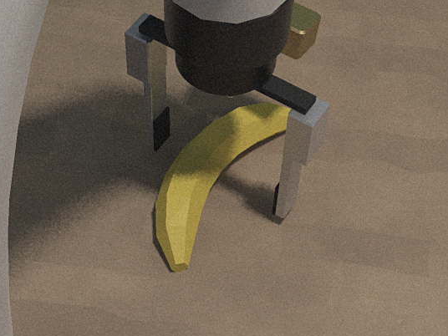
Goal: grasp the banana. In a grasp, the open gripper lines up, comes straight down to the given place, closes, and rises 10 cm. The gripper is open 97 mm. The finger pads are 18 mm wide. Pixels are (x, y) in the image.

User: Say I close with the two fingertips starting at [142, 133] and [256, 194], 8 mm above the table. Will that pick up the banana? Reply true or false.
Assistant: true
